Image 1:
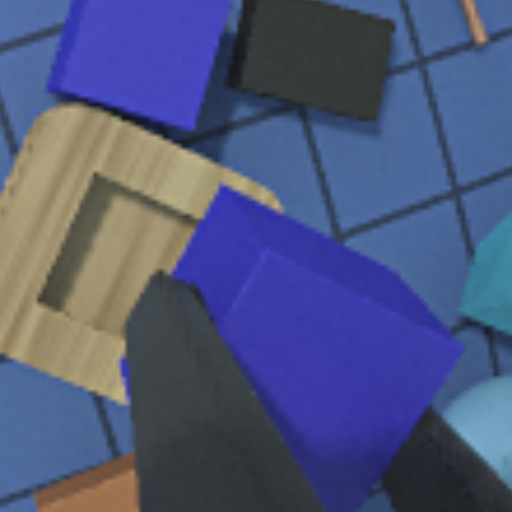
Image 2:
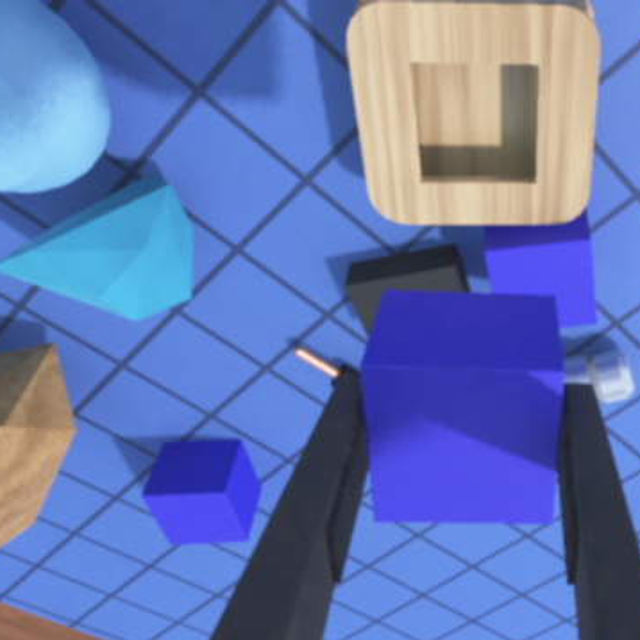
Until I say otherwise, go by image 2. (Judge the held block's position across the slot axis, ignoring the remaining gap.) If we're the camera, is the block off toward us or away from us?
away from us

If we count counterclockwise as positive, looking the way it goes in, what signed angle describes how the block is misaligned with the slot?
-1.8°

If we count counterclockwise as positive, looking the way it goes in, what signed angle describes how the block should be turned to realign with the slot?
1.8°

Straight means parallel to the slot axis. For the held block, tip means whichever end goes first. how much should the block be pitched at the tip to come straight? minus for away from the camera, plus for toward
+11.7°

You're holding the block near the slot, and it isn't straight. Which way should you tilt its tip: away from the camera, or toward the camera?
toward
